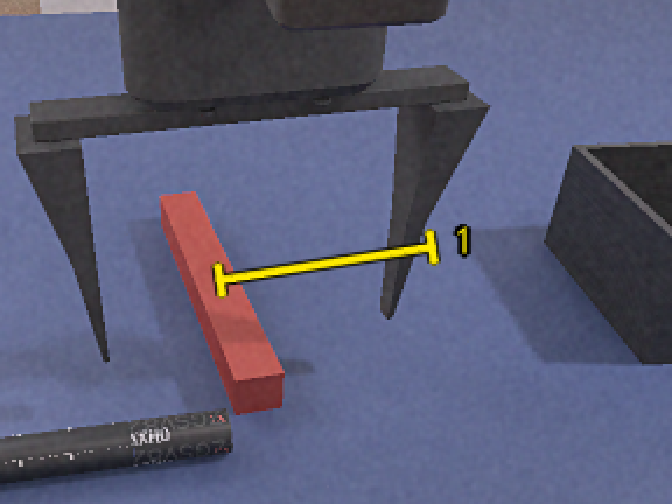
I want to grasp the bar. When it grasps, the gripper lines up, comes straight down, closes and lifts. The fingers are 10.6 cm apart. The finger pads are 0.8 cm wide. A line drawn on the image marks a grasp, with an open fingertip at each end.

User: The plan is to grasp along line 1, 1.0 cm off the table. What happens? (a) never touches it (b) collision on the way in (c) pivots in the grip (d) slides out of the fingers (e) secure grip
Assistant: b
